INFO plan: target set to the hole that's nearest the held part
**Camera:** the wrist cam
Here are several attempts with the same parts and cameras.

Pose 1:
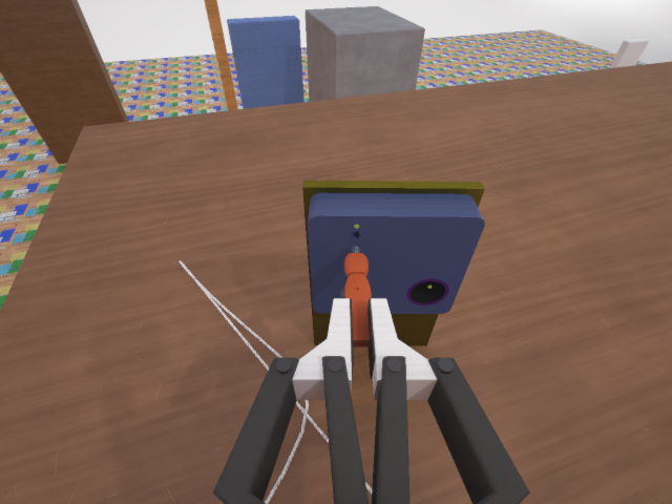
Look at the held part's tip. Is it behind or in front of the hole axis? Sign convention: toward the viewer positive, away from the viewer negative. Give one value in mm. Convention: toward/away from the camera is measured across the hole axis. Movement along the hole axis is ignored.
-4

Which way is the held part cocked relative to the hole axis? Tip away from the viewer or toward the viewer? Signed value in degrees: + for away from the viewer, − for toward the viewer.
0.0

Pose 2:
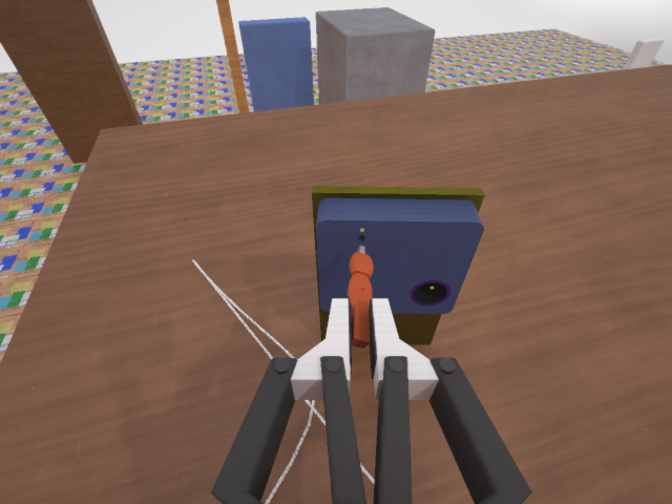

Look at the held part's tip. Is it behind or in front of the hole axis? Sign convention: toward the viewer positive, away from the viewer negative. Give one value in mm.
3

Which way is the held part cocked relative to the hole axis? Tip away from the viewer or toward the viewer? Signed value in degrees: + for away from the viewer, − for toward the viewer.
0.3

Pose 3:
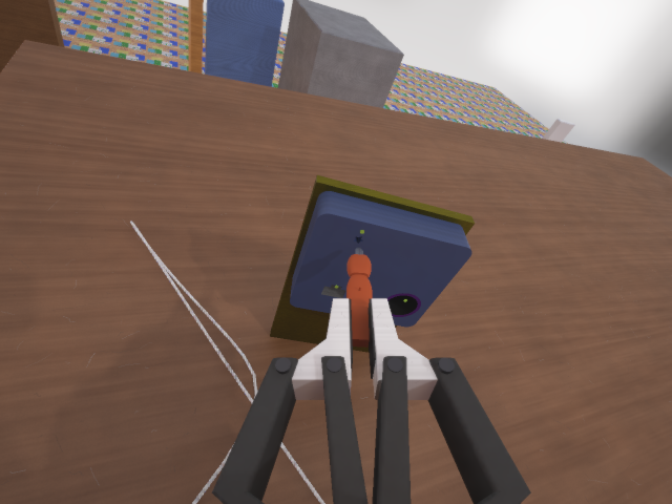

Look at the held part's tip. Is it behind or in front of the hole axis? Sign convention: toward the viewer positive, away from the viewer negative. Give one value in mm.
0

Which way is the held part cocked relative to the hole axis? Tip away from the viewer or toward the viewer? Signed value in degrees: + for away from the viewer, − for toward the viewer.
1.9

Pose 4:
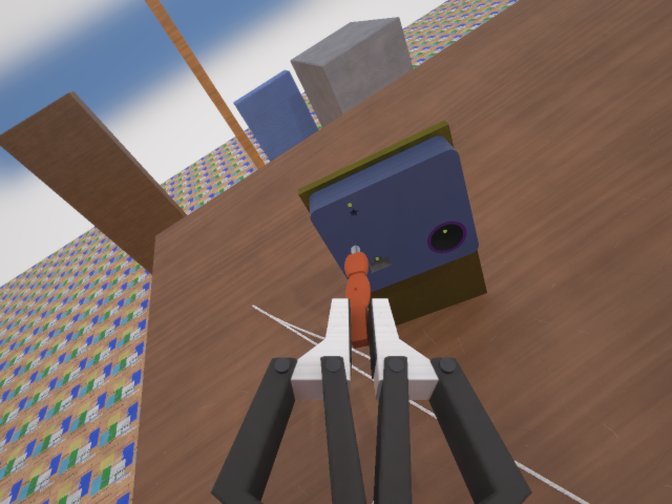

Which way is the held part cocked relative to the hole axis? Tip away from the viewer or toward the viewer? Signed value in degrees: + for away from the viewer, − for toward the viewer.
-3.4

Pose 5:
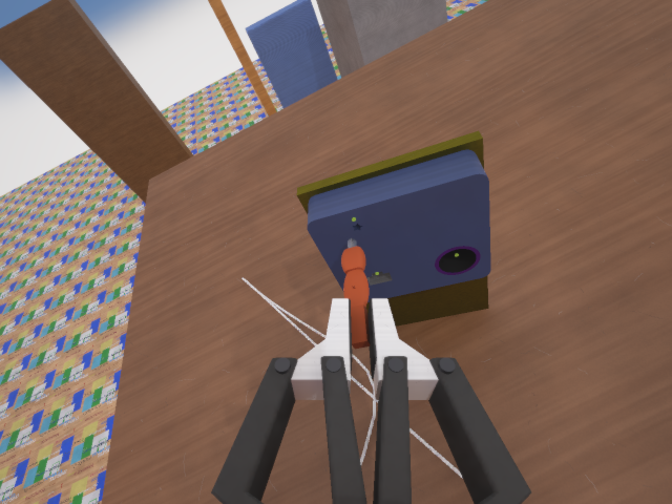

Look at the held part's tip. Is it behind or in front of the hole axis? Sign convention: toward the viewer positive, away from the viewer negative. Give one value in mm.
-2

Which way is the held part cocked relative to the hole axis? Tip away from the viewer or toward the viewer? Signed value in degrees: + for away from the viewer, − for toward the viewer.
-3.0

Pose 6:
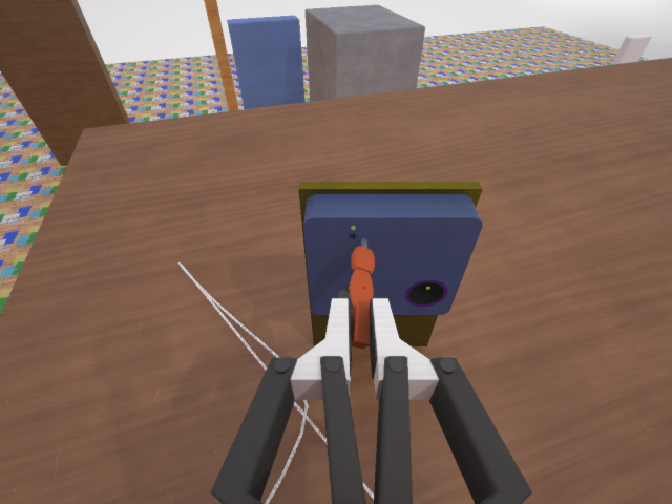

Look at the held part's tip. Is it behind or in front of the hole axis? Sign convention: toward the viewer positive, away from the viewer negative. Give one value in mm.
-1

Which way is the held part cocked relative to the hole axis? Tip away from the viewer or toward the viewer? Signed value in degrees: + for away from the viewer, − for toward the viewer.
-6.0

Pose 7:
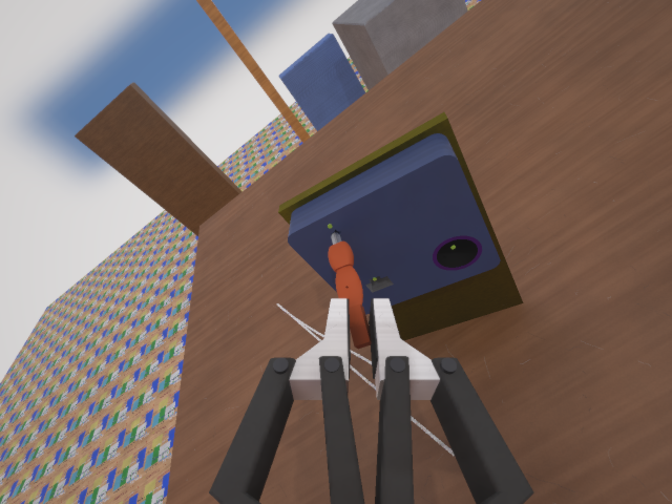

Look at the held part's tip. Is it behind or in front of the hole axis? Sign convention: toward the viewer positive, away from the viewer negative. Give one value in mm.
2

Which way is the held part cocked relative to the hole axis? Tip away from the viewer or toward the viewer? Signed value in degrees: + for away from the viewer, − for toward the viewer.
-14.2

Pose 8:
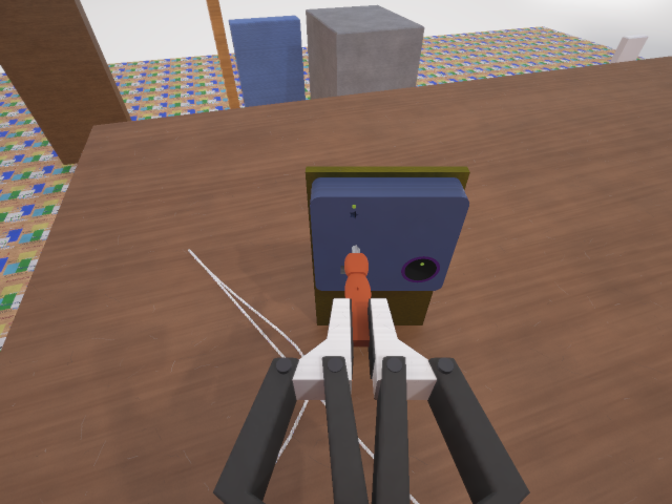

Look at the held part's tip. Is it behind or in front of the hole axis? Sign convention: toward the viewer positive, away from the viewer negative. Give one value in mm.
0

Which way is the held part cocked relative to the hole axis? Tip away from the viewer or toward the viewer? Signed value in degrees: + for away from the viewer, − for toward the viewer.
0.0
